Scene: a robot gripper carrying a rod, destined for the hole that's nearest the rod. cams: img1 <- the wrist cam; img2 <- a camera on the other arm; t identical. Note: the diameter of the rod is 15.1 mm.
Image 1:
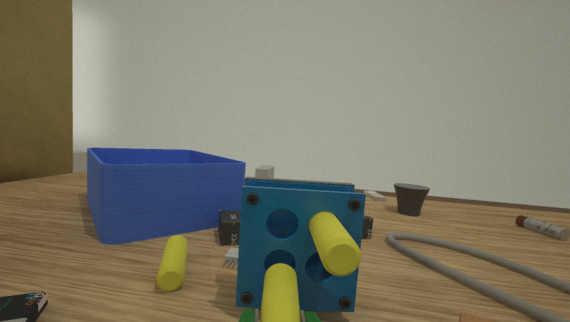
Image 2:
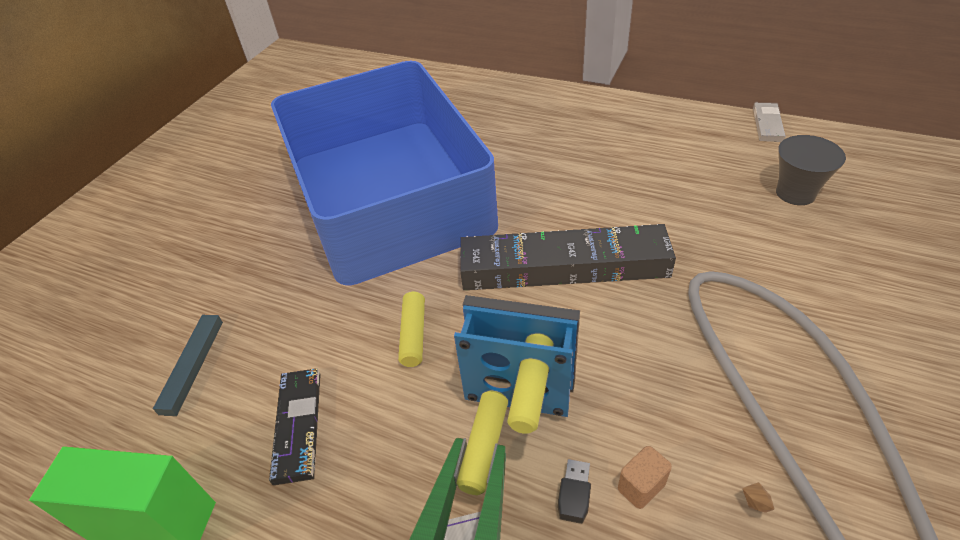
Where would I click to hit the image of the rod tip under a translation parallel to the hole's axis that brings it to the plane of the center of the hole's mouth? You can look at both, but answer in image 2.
(498, 385)

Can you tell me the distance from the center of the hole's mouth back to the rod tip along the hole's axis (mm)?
6.8 mm

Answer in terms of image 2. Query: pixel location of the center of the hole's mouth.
(497, 383)

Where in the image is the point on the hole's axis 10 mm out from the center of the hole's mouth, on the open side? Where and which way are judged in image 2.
(493, 398)

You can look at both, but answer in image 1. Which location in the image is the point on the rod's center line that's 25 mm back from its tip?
(280, 312)

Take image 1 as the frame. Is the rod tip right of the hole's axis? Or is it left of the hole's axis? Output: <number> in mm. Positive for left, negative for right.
-0.2

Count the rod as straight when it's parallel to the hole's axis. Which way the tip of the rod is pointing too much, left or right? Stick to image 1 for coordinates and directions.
It points too much to the right.

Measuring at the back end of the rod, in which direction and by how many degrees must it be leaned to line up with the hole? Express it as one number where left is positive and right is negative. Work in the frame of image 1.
-2.0°

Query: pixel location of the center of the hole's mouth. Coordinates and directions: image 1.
(279, 265)

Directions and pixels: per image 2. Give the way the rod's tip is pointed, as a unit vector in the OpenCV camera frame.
[0.26, -0.75, 0.61]

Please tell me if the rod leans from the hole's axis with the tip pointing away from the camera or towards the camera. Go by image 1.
towards

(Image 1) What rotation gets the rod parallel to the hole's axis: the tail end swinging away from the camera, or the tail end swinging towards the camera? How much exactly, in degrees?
towards, 2.8°

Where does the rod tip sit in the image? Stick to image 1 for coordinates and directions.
(280, 276)

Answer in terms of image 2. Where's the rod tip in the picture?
(495, 396)

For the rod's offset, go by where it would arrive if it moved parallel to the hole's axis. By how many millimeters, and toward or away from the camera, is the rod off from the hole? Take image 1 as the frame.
2.2 mm away from the camera.

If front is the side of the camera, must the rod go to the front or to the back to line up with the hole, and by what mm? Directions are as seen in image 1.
To the front, 2.2 mm.

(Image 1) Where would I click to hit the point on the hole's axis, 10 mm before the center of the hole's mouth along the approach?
(280, 275)

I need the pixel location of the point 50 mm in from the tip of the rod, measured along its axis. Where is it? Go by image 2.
(471, 483)

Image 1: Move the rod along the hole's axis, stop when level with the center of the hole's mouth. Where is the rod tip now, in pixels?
(280, 269)
